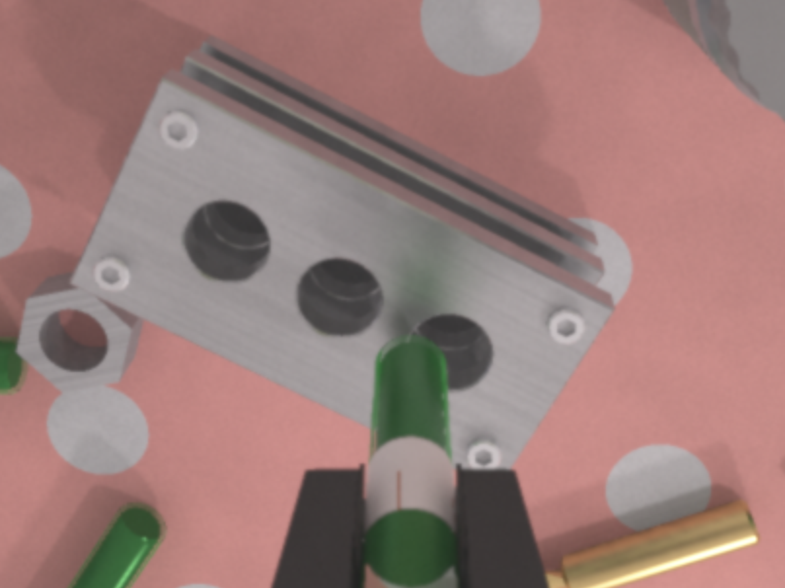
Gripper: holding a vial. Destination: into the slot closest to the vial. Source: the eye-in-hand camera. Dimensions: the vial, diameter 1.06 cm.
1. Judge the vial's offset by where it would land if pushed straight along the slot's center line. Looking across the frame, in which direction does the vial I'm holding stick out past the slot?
To the left.
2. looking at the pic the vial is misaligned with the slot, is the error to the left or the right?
to the left
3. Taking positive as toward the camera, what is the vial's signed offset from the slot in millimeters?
+0.9 mm
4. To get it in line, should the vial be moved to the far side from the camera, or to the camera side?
To the far side from the camera, 0.9 mm.
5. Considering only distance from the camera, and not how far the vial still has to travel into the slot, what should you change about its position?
Move it farther from the camera
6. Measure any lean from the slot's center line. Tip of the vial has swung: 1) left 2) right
1
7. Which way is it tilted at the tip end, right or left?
left
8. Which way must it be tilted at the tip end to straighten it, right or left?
right
